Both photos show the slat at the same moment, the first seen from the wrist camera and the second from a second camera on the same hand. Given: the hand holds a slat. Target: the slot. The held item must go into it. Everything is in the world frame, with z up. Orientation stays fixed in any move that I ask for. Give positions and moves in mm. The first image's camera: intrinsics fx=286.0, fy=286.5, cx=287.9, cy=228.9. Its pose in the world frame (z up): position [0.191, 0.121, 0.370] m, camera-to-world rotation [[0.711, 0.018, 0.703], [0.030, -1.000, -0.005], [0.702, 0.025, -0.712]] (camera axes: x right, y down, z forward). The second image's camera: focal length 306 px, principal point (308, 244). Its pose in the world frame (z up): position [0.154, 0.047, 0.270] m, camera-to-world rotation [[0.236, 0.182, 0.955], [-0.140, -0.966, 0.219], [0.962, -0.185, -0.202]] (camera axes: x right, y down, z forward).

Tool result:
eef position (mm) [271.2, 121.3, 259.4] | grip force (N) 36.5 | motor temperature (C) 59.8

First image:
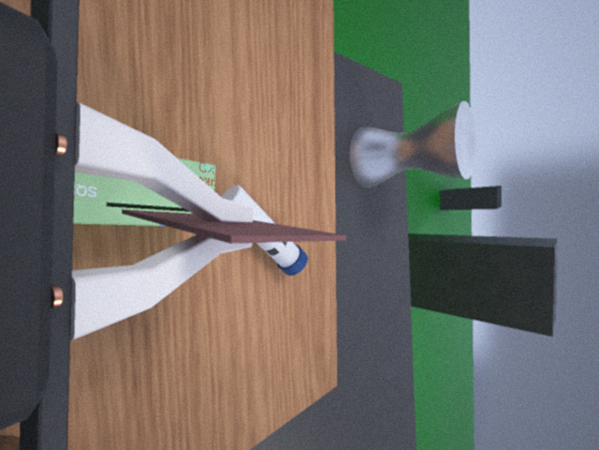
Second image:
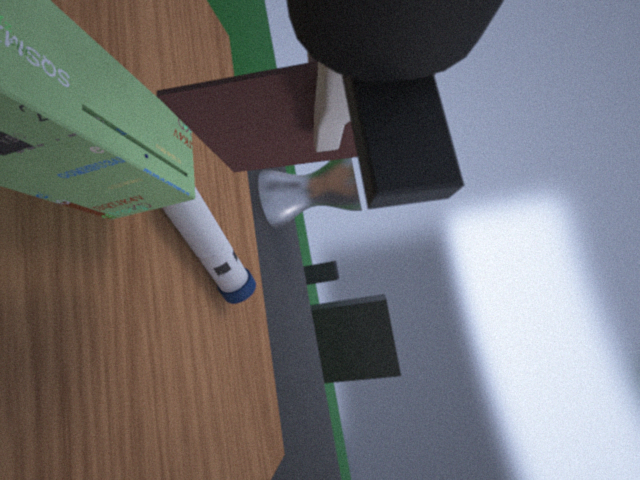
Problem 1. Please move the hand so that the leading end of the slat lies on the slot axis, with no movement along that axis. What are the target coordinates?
[271.3, 125.9, 259.4]
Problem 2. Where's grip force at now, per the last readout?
36.5 N
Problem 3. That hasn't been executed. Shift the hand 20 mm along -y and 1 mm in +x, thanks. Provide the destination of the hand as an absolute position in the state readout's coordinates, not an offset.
[272.2, 101.3, 259.4]
